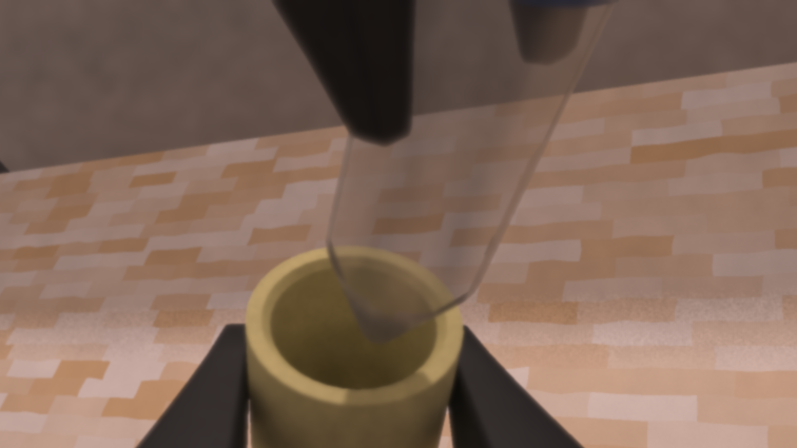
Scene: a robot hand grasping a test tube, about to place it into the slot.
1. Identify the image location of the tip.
(378, 328)
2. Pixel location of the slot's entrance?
(353, 318)
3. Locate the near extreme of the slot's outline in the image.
(346, 383)
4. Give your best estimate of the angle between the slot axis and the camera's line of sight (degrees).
43
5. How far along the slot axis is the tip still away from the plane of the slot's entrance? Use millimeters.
1.0 mm
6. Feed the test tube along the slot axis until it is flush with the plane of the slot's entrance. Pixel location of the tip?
(377, 333)
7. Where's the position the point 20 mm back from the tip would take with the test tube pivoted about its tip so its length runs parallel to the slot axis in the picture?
(391, 212)
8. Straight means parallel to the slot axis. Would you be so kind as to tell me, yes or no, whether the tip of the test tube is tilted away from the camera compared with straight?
Yes
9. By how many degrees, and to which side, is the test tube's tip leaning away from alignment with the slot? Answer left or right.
7 degrees, left
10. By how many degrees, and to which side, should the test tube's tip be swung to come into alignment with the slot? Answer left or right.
7 degrees, right
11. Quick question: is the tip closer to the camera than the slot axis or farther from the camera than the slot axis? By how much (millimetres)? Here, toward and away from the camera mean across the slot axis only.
2.4 mm closer
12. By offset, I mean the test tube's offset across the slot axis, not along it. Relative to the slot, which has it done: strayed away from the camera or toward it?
toward
